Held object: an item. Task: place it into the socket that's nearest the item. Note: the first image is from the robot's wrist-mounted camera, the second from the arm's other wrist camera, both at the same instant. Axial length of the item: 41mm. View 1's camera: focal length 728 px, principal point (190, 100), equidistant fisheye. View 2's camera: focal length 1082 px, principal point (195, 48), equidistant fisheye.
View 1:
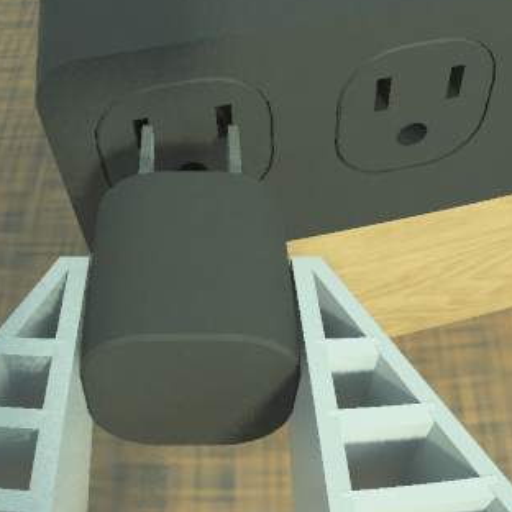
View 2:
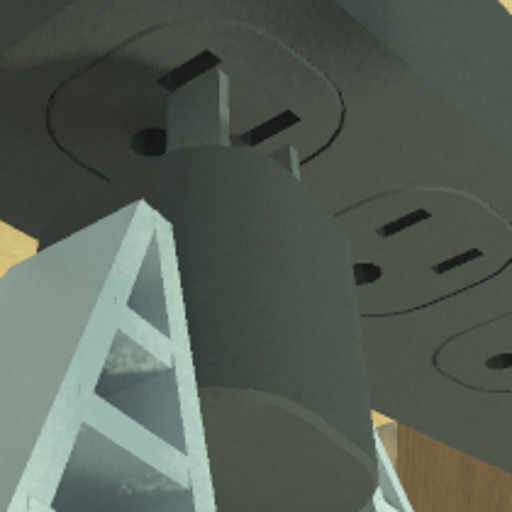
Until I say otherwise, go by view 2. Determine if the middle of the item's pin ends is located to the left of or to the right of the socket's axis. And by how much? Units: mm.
0 mm
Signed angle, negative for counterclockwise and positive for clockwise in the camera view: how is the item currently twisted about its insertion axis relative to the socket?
6°
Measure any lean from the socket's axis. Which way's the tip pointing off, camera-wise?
Away from the camera.
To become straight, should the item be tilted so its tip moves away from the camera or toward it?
It should be tilted so its tip moves toward the camera.
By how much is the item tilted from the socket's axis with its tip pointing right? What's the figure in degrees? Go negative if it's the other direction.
-1
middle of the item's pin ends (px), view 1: (190, 164)
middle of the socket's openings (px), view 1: (187, 150)
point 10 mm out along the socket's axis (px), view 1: (195, 199)
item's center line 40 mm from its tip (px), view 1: (190, 391)
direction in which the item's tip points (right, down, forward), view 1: [0.00, -0.61, 0.79]
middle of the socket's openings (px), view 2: (194, 121)
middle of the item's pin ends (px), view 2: (194, 144)
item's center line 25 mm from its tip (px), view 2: (194, 335)
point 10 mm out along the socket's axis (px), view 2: (193, 198)
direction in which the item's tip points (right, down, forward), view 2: [0.00, -0.61, 0.79]
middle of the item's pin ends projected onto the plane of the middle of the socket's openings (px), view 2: (194, 121)
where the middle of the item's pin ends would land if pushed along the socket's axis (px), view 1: (187, 150)
